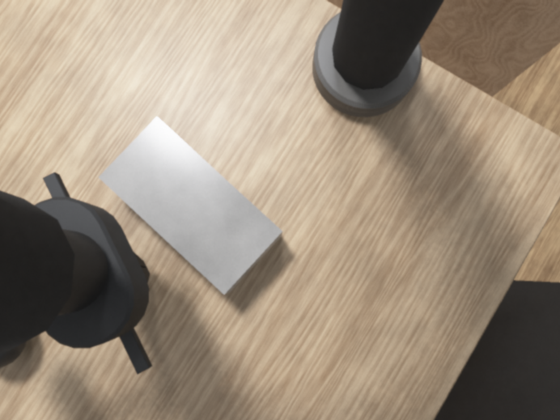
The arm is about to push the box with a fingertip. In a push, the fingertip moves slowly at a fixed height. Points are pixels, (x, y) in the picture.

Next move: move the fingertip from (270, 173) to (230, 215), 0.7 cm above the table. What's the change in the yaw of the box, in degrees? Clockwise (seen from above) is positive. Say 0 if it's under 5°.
19
